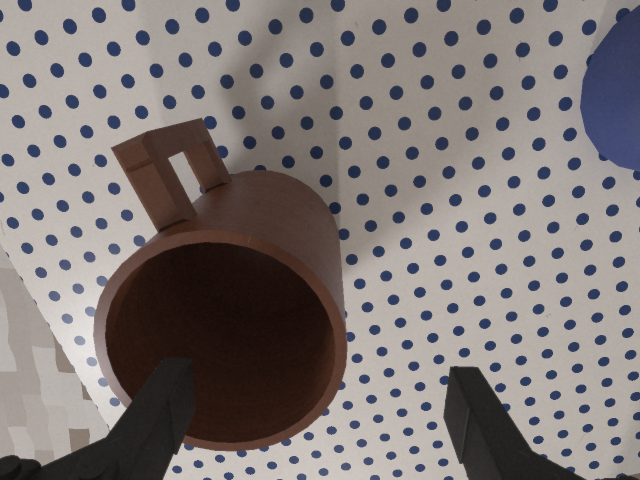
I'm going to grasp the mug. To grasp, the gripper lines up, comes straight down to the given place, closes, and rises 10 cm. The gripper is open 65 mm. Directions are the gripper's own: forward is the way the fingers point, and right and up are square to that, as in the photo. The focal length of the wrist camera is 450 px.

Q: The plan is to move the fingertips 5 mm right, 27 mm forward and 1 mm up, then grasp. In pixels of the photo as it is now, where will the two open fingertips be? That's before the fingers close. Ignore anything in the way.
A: (234, 327) and (442, 334)

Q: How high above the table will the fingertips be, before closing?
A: 84 mm

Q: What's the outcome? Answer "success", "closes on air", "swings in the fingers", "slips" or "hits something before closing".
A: success
